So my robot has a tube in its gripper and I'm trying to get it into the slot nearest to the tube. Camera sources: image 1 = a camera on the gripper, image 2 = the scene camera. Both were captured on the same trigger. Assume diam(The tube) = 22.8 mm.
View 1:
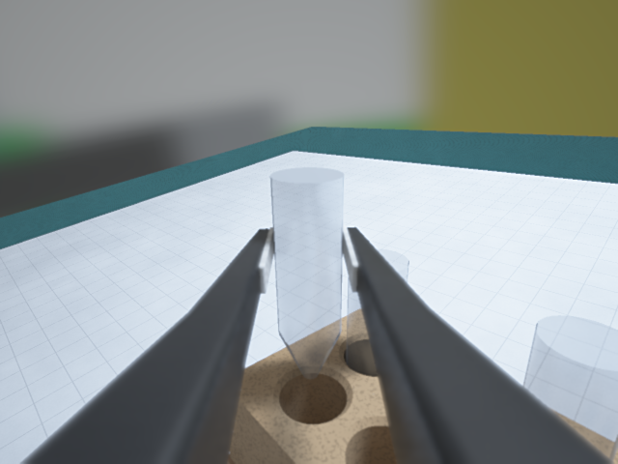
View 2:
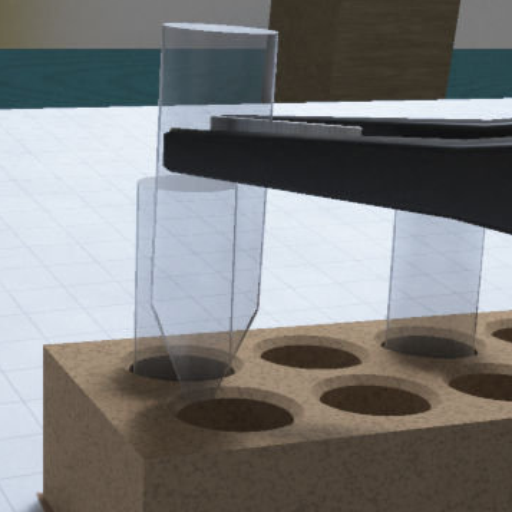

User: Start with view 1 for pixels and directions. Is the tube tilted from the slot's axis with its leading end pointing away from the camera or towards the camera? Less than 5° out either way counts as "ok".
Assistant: ok
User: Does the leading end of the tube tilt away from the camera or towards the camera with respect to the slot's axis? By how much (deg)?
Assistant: 1° away
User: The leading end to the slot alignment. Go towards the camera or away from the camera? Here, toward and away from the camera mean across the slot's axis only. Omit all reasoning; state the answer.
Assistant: towards
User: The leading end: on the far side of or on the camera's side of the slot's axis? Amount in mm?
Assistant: 8.1 mm to the far side
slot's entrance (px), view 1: (313, 392)
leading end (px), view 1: (310, 373)
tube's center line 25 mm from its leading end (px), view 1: (309, 317)
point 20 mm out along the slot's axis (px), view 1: (312, 345)
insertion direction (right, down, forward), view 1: [0.01, 0.94, 0.33]
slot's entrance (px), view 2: (236, 408)
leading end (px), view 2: (199, 398)
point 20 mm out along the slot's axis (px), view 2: (239, 317)
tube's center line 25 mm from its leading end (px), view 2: (205, 284)
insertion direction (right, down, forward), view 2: [-0.05, 0.96, 0.27]
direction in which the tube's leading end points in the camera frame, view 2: [-0.07, 0.96, 0.28]
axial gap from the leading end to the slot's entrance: 1.4 mm
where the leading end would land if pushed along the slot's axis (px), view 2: (198, 404)
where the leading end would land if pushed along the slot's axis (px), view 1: (310, 376)
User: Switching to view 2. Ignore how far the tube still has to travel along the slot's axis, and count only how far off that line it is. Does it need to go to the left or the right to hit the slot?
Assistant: right
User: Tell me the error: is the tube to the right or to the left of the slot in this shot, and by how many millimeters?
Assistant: To the left, 7.9 millimeters
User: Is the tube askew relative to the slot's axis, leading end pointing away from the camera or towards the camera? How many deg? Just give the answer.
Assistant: 0°
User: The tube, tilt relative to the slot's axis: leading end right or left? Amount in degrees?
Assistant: 1° left
